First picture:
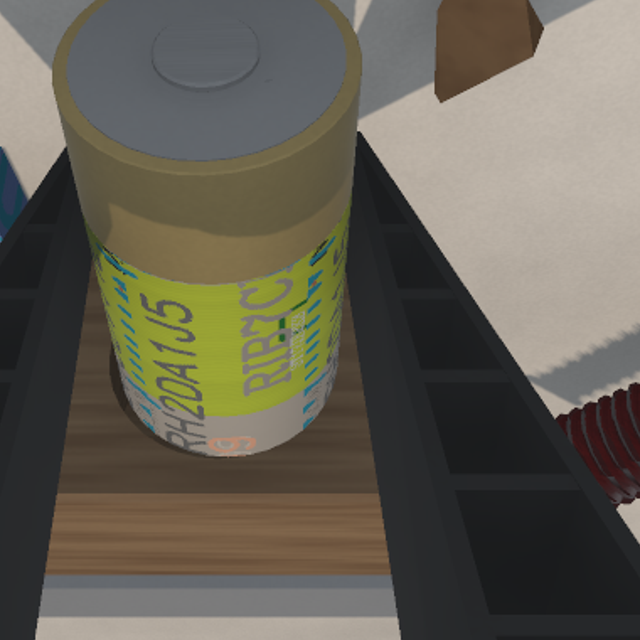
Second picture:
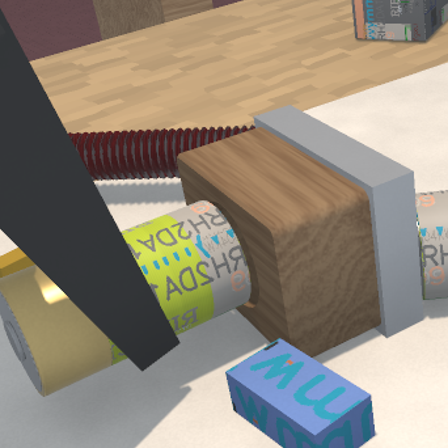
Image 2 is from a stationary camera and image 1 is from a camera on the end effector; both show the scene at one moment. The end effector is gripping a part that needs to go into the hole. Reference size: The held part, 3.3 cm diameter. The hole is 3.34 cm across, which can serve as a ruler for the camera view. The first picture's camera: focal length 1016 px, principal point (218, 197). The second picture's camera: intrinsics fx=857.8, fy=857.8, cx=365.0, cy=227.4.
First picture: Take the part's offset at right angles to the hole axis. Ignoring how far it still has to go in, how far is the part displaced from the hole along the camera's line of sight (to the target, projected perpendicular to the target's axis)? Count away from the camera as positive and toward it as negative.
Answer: -1.0 mm
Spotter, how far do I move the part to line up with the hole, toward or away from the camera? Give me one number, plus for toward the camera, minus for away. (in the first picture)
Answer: -1.0 mm
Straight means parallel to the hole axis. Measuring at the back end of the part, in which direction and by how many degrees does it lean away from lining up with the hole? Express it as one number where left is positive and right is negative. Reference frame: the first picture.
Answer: +3°
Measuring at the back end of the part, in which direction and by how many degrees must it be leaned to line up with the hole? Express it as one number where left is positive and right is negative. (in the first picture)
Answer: -3°
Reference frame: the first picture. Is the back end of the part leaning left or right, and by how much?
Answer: Left, 3°
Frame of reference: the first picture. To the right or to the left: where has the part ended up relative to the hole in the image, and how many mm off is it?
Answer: To the right, 1.6 mm
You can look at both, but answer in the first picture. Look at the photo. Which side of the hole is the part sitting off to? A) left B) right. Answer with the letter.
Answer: B
